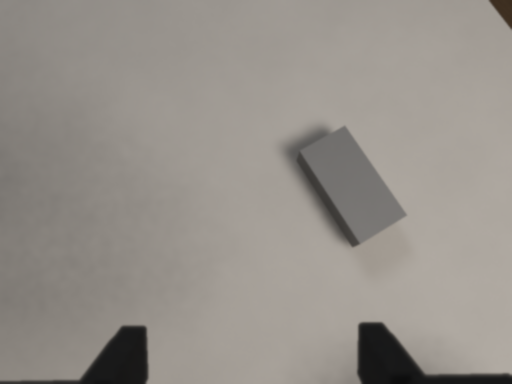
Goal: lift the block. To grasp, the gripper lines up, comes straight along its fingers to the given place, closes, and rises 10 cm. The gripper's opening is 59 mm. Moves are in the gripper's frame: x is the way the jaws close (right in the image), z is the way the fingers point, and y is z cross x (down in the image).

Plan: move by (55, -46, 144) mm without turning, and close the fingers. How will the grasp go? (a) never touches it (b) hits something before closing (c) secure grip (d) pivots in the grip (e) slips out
c
